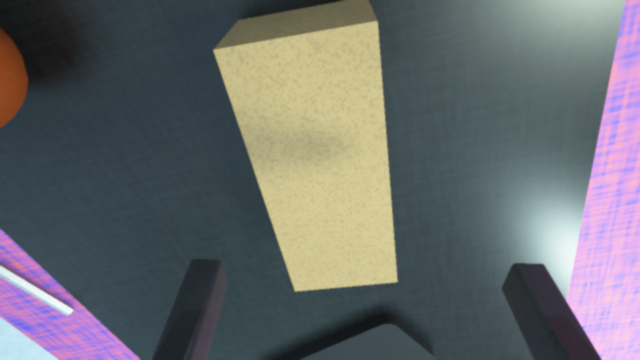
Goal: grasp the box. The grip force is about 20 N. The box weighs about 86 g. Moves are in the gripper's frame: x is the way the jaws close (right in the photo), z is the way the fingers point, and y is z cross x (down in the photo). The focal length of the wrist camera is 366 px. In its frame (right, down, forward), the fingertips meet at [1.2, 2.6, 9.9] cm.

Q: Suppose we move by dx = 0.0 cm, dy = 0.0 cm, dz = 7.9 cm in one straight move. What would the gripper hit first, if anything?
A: The box

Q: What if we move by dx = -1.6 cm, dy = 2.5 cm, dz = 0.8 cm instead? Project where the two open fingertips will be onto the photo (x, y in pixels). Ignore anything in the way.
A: [195, 301] and [424, 304]

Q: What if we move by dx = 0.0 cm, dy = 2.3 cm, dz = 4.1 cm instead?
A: [258, 228] and [448, 230]

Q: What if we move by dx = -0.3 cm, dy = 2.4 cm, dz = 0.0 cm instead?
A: [227, 322] and [472, 326]

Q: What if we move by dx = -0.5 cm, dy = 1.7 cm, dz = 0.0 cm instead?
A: [219, 309] and [473, 313]
